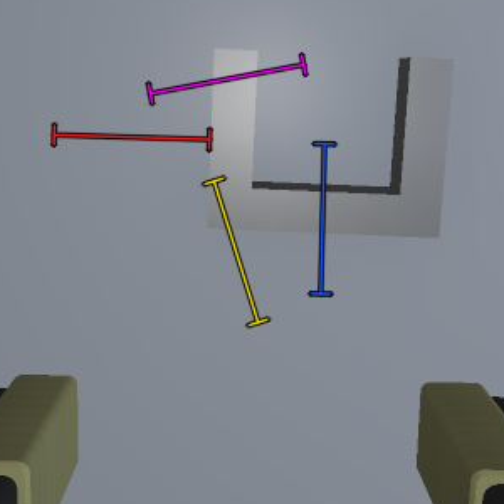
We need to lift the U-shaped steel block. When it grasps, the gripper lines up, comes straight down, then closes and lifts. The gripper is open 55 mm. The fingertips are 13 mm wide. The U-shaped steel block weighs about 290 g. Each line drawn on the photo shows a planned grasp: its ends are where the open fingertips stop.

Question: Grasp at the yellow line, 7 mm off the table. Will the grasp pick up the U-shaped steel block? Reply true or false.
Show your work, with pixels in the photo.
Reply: Open fingertips: (214, 181) and (258, 322)
Way in: a finger hits the U-shaped steel block at (230, 178).
Answer: false
